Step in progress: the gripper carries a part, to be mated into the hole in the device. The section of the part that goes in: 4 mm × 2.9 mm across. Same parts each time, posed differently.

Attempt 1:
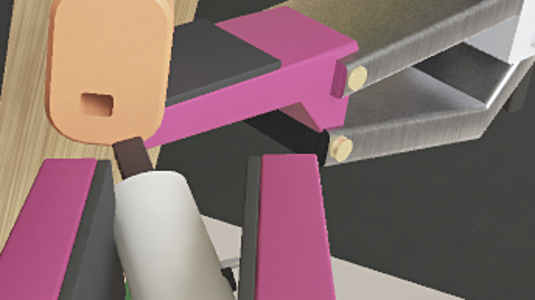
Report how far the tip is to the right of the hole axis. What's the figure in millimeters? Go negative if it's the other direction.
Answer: 4.8
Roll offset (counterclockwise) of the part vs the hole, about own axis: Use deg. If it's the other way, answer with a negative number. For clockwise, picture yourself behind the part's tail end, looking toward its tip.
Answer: 16
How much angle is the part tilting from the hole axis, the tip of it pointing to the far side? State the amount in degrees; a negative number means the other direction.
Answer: 0

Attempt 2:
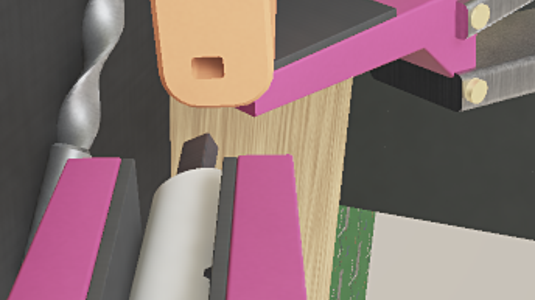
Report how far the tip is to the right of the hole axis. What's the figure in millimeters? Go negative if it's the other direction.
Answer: 0.6
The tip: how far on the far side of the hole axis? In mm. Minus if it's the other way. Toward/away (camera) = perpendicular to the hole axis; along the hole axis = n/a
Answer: 2.4
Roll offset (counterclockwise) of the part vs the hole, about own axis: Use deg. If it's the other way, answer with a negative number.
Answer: 24
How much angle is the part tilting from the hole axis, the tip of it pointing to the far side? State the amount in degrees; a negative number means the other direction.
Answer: -3

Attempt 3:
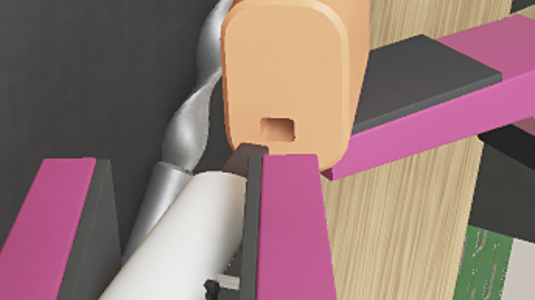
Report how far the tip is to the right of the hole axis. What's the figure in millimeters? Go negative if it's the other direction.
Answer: -1.8
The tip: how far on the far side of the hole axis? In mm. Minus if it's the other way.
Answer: 2.5
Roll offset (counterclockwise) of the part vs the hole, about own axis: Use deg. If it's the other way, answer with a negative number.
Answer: -2

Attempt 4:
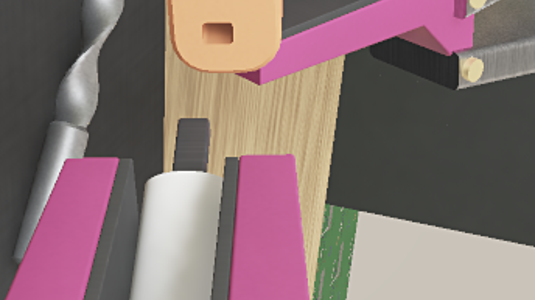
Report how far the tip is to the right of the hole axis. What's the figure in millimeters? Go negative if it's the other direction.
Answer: -1.3
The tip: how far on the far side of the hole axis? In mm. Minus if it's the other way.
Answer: 1.1
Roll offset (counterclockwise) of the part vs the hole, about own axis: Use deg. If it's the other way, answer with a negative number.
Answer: 0
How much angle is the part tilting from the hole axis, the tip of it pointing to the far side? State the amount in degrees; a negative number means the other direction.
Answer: -17

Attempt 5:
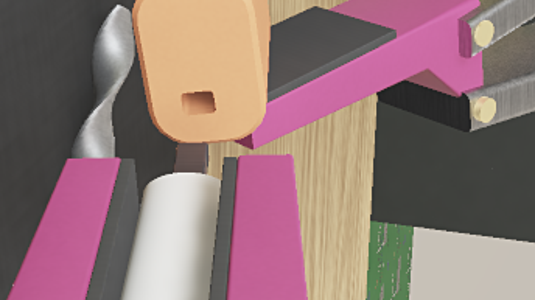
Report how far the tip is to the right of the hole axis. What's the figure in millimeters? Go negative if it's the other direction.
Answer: 0.4
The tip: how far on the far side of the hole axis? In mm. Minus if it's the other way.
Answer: 1.5
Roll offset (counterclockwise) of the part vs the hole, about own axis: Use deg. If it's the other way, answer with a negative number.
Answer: -5
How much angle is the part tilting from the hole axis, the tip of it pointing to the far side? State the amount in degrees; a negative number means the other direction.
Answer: 0

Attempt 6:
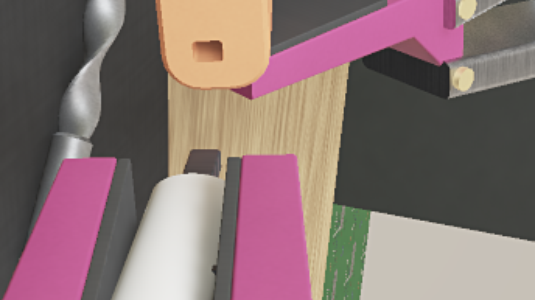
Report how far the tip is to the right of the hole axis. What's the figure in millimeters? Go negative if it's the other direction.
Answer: 1.8
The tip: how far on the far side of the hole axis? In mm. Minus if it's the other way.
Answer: 2.2
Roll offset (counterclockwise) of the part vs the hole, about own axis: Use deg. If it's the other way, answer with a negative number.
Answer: -1
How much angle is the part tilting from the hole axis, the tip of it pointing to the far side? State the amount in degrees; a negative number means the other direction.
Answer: 4

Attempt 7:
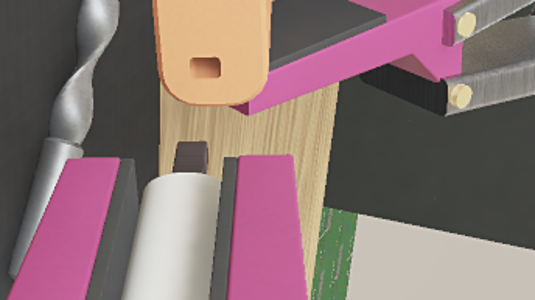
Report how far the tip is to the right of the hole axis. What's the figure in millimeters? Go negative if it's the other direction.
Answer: 0.0
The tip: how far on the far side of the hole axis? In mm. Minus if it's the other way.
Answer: 0.0
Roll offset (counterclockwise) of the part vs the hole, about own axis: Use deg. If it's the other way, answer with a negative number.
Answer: 0
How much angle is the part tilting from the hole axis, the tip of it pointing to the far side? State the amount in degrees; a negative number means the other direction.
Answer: 0

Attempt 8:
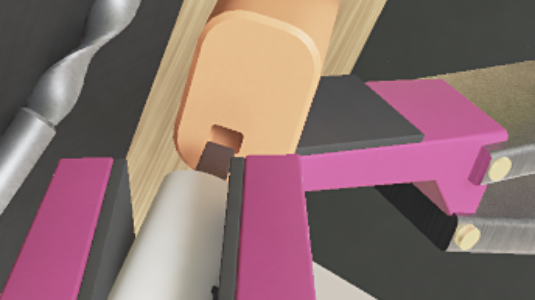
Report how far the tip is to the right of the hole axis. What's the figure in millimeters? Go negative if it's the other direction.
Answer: 0.0
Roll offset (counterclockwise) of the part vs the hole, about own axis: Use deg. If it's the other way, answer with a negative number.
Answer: 0
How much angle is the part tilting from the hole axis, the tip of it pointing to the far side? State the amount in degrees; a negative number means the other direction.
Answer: 0
